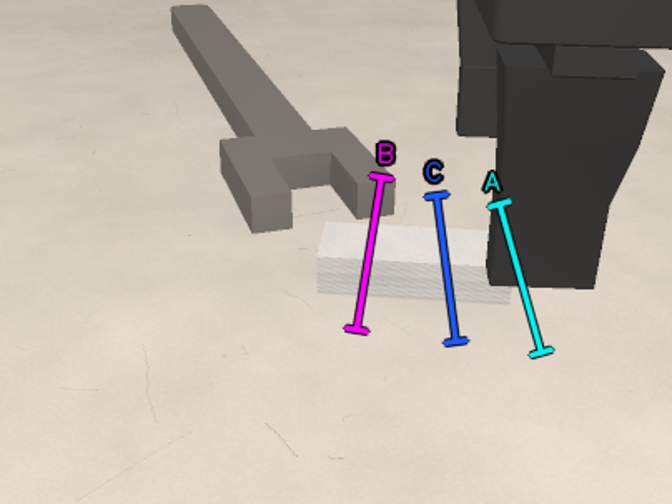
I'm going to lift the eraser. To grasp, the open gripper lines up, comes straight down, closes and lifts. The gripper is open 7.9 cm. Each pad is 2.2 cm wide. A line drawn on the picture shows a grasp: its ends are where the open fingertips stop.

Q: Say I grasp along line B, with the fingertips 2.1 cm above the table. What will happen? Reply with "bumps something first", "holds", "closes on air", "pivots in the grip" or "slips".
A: closes on air
